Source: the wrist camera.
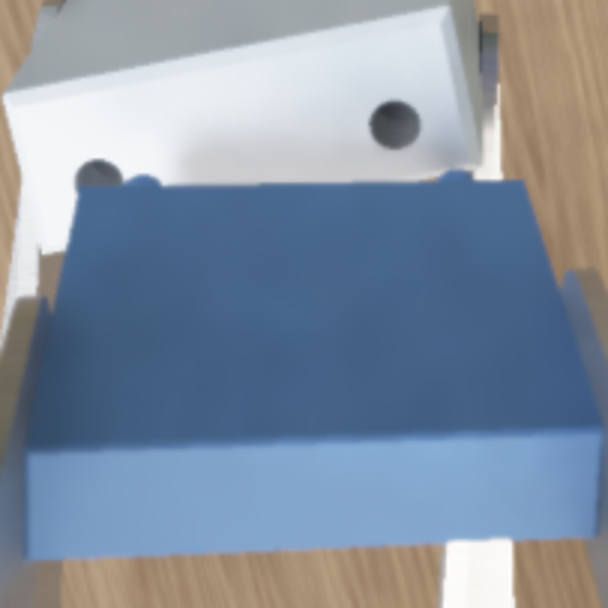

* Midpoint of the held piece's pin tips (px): [300, 189]
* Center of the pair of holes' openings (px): [246, 154]
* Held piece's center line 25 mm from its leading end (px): [307, 300]
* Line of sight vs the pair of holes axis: 25°
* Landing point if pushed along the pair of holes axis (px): [305, 167]
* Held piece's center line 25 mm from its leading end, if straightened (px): [278, 299]

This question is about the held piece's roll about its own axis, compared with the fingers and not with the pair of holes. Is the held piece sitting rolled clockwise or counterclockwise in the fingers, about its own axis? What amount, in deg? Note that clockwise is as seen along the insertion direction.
2° clockwise

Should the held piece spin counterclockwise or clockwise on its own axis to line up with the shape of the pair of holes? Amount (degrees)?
14° counterclockwise

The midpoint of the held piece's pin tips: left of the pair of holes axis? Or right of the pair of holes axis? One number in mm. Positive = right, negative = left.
7.1

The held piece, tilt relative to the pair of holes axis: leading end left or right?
Left

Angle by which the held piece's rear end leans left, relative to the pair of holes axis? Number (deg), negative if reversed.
-7
